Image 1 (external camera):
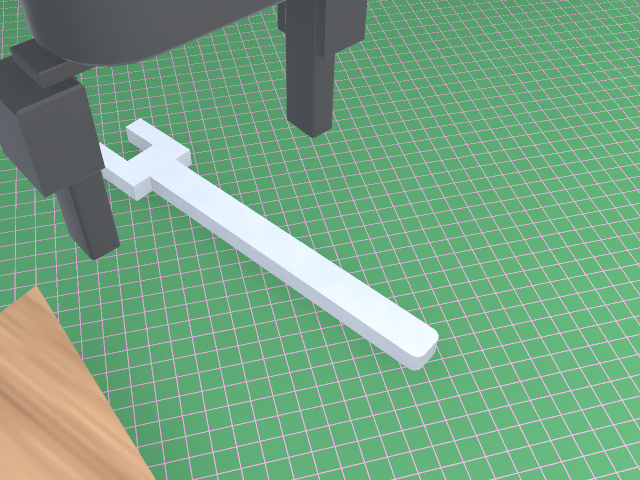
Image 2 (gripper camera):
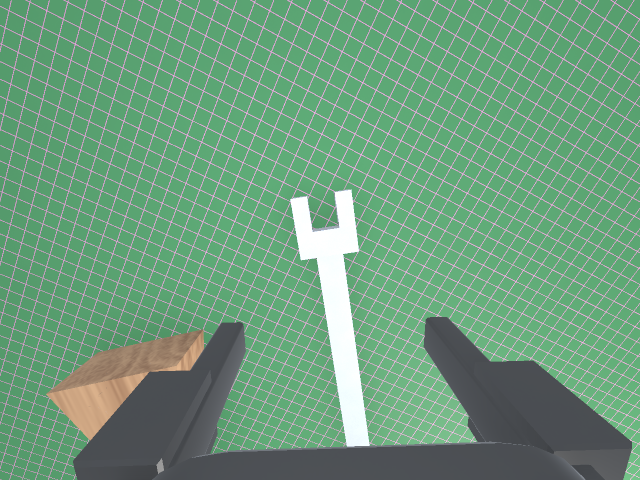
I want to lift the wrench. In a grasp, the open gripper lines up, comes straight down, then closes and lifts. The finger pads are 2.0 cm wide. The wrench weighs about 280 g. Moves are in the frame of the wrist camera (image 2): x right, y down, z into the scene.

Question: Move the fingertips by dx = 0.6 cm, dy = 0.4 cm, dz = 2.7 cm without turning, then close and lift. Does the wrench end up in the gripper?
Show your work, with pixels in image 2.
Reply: Open fingertips: [265, 328] and [417, 324]
Their height above the table: 0.4 cm
Way in: clear.
The fingers overlap it by 0.5 cm from their tips.
Width at the pads: 1.8 cm
Once gripped, the pads press on it head-on.
Weight: about 280 g
Center of mass: [340, 327], 0.0 cm horizontally from the middle of where it's gripped
The pads can hold that.
Answer: Yes
